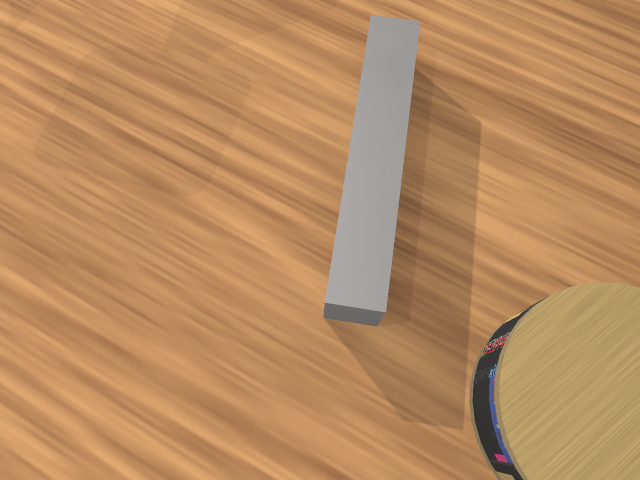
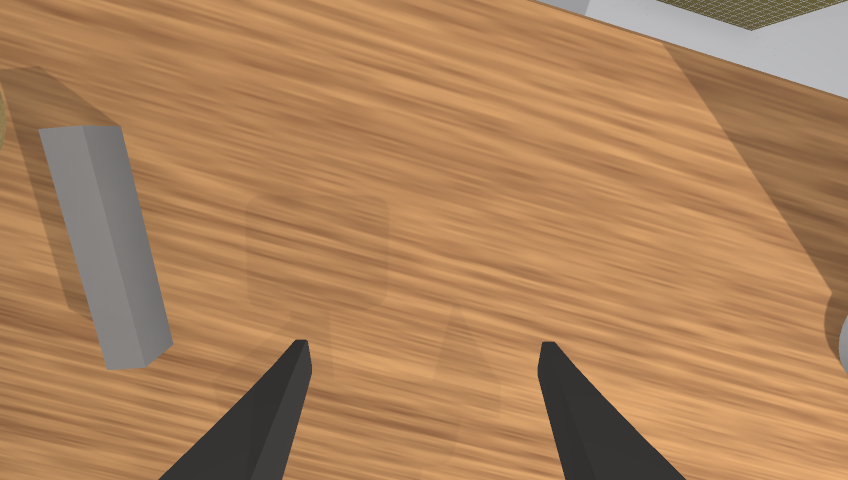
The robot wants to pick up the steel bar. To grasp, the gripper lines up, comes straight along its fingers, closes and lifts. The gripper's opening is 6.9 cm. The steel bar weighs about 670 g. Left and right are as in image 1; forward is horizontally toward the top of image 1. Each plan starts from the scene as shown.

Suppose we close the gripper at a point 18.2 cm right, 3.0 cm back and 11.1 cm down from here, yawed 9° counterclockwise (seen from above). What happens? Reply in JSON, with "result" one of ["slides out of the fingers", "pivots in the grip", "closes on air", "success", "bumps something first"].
{"result": "success"}

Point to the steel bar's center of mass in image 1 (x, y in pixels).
(373, 163)

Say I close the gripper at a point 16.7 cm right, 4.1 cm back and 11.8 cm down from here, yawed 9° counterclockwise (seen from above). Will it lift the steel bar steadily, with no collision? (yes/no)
yes

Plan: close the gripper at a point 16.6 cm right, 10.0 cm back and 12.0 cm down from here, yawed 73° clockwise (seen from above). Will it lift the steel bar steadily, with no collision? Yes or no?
No

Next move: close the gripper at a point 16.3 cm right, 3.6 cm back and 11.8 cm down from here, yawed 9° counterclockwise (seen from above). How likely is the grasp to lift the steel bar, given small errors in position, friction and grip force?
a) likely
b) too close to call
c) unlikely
a
